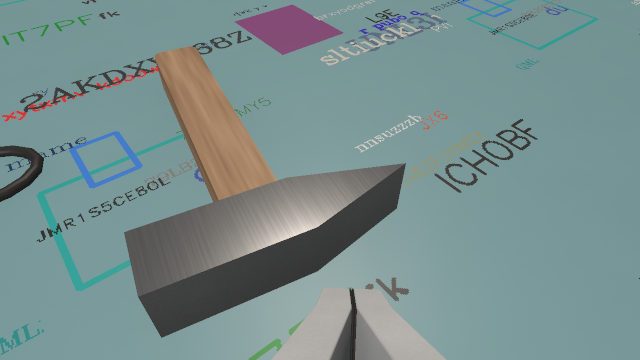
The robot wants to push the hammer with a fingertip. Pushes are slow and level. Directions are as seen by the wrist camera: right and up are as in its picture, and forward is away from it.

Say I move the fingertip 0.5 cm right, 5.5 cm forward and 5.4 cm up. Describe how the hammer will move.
It slides, and turns counterclockwise by about 25° (seen from above).

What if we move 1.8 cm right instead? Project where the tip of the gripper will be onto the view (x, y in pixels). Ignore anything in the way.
(400, 314)
